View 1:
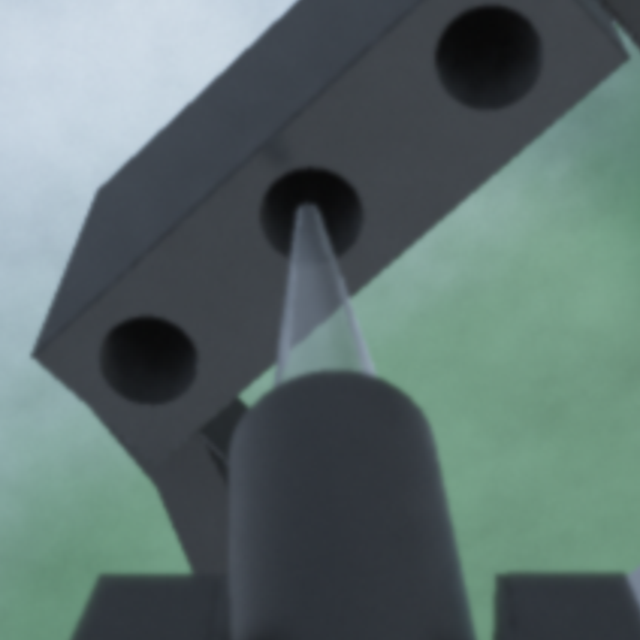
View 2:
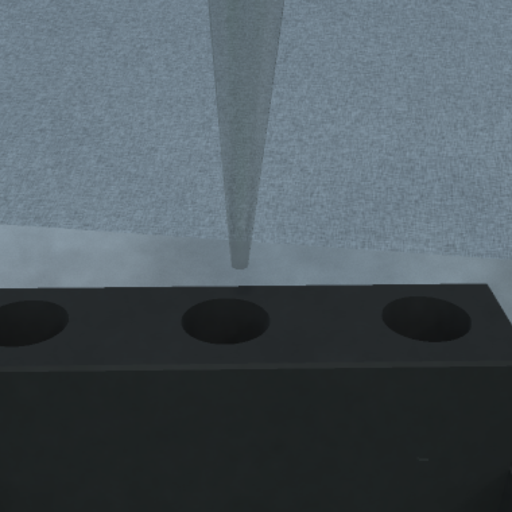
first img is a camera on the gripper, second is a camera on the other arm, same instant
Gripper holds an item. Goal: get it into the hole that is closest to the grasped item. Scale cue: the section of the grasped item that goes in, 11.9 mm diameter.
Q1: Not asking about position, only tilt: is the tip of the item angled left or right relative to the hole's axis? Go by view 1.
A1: left
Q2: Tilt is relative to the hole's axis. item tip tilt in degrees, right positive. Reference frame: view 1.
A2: -4
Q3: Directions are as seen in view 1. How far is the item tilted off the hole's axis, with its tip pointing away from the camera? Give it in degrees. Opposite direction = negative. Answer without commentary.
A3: -2
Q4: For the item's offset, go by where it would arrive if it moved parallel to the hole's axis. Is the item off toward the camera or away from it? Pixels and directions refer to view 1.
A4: toward
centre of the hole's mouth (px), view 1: [311, 216]
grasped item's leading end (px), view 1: [307, 213]
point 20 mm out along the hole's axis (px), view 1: [307, 282]
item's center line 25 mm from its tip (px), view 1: [317, 311]
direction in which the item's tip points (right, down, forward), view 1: [-0.07, -0.48, 0.88]
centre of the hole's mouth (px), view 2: [225, 320]
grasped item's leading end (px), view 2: [239, 265]
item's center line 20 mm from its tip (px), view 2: [243, 121]
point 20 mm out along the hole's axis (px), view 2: [223, 183]
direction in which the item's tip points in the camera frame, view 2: [-0.02, 0.78, 0.62]
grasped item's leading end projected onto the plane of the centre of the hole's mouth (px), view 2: [239, 311]
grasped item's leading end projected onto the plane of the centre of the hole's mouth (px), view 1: [309, 191]
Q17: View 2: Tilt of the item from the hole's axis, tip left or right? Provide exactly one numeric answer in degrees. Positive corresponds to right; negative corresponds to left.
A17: -1
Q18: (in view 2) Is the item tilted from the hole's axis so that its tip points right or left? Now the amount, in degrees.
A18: 1° left
